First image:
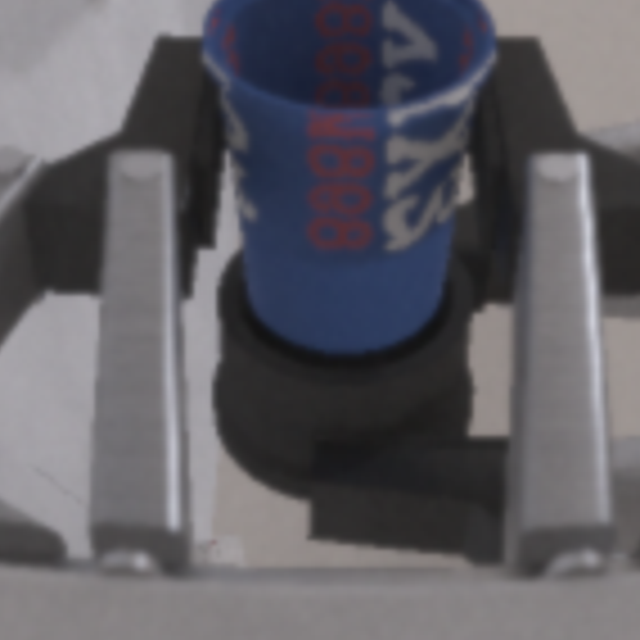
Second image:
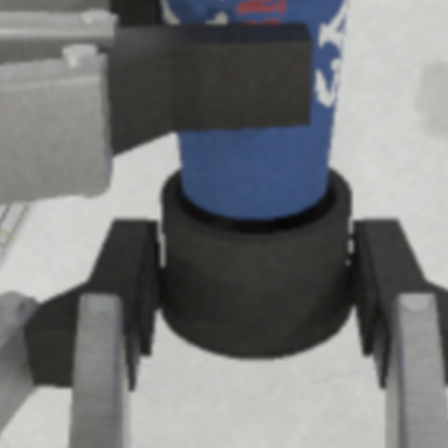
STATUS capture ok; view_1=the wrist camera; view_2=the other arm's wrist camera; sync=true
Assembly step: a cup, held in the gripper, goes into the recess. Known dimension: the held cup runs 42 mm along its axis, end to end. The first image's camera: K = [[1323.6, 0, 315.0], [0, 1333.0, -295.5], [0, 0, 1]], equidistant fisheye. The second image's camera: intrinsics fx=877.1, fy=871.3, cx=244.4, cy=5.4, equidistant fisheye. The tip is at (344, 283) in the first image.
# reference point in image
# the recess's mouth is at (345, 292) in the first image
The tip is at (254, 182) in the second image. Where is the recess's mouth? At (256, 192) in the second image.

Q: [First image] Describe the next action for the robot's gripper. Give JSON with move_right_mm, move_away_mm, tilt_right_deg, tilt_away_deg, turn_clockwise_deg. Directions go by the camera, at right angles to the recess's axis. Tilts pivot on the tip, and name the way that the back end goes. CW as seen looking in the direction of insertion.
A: {"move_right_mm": 0.1, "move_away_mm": 0.4, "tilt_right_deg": 0, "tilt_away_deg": 0, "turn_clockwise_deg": 0}
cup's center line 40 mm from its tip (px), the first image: (348, 43)
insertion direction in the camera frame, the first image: [0.00, 0.95, 0.32]
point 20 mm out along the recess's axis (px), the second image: (256, 92)
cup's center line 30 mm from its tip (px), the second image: (254, 27)
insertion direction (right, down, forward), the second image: [0.00, 0.96, 0.29]
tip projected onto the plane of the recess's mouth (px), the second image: (254, 191)
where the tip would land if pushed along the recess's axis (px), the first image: (344, 294)
